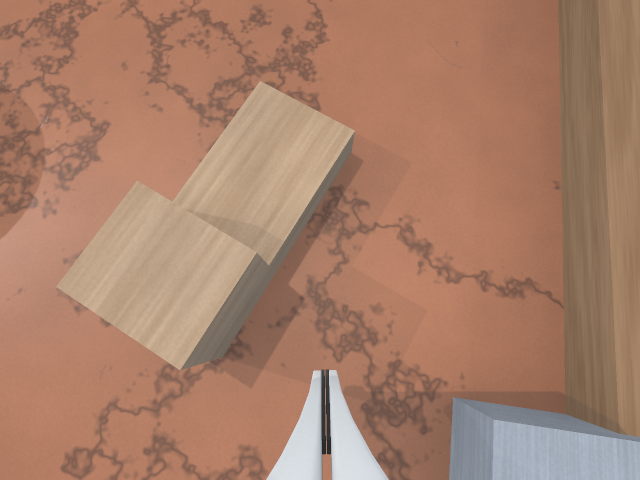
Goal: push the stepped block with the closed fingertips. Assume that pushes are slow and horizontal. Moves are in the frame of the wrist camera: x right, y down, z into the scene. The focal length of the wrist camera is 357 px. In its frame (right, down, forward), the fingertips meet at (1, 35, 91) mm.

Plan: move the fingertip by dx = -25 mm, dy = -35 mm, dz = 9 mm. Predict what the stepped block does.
It slides along with almost no turn.

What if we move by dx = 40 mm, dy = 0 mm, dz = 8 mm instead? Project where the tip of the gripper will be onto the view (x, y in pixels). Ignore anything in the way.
(470, 365)

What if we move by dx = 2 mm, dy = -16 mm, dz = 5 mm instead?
(334, 311)

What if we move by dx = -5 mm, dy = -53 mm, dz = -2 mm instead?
(305, 166)
